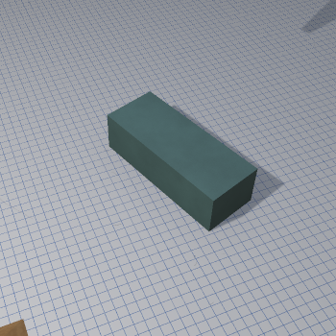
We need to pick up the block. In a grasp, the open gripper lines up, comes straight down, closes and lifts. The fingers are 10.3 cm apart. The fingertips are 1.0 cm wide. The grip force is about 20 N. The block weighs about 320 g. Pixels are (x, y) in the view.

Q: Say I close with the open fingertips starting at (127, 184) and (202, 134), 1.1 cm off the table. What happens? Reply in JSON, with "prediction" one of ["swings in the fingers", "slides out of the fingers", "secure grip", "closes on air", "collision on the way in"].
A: {"prediction": "secure grip"}
